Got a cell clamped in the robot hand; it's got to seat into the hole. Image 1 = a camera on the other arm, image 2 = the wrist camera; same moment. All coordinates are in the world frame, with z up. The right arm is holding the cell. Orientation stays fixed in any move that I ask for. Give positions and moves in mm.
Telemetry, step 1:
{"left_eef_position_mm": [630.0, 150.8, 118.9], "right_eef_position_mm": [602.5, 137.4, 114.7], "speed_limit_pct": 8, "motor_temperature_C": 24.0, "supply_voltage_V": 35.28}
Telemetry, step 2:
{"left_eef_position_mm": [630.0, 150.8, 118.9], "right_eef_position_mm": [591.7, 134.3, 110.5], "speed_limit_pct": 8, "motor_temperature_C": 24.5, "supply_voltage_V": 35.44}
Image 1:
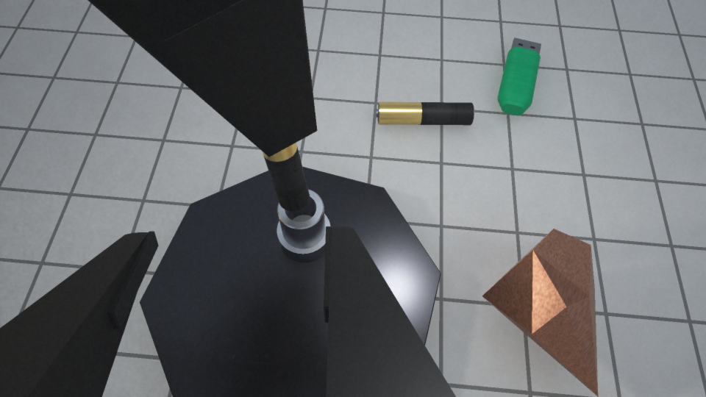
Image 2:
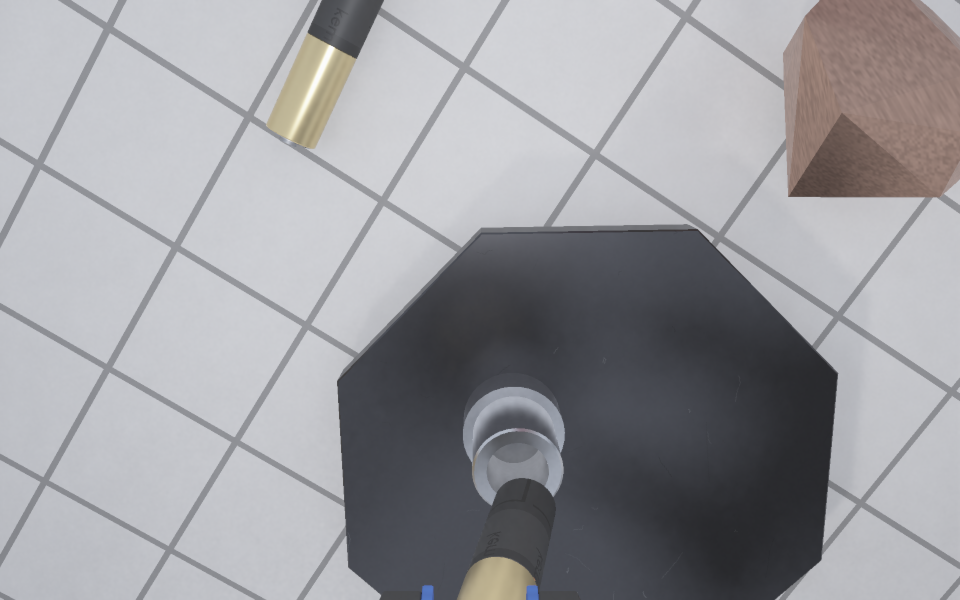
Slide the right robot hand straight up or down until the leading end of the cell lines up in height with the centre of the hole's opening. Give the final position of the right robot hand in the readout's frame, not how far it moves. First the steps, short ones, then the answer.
Now at [591.7, 134.3, 110.5]
Move by [0.0, 0.0, -8.9]
x: 591.7 + 0.0 = 591.7
y: 134.3 + 0.0 = 134.3
z: 110.5 - 8.9 = 101.6
=> [591.7, 134.3, 101.6]
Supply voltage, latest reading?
35.44 V
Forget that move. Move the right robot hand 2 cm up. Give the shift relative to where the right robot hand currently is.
[0.0, 0.0, 20.0]
